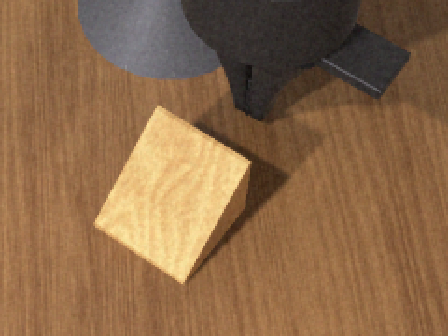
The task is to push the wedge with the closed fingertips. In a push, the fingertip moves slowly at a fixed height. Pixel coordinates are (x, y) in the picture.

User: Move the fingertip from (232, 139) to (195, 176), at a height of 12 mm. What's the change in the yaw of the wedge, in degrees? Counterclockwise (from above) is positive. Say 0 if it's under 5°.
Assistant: 0
